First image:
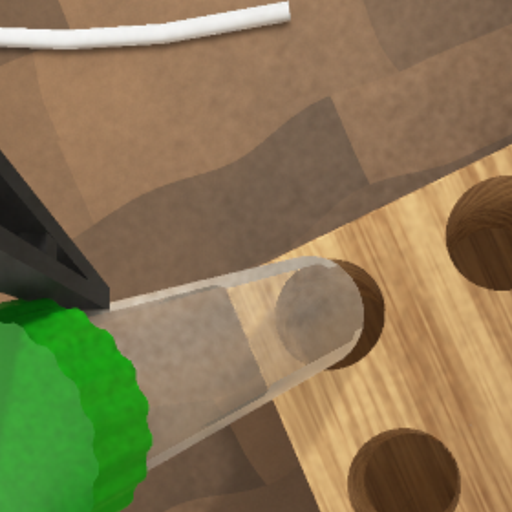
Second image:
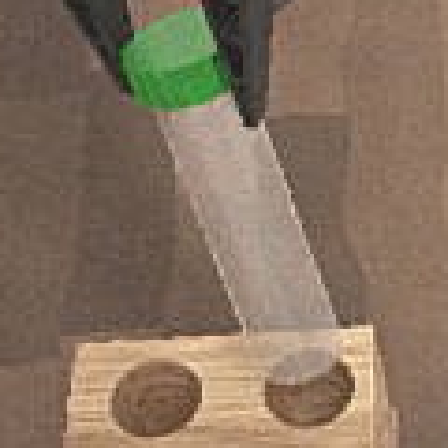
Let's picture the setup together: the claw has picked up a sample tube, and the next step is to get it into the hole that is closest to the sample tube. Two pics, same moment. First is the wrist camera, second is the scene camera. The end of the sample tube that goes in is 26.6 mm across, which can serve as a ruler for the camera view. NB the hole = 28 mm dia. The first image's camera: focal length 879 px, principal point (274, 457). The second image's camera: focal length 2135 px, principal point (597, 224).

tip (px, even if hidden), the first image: (312, 312)
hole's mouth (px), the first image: (329, 314)
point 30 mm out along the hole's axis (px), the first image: (312, 292)
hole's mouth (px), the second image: (309, 388)
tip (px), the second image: (302, 358)
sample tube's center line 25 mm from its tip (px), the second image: (277, 292)
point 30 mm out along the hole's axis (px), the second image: (294, 334)
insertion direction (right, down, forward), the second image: [0.03, 0.59, 0.81]
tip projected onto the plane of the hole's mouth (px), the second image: (308, 380)
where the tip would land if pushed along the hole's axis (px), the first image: (319, 320)

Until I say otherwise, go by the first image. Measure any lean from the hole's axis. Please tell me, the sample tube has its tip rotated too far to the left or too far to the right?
Too far to the right.

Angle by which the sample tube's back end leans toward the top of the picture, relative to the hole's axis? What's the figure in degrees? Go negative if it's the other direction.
-17

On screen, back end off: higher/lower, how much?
Lower, 17°

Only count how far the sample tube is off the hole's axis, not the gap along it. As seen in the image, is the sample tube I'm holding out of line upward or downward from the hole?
downward

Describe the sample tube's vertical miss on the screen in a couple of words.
Too far down
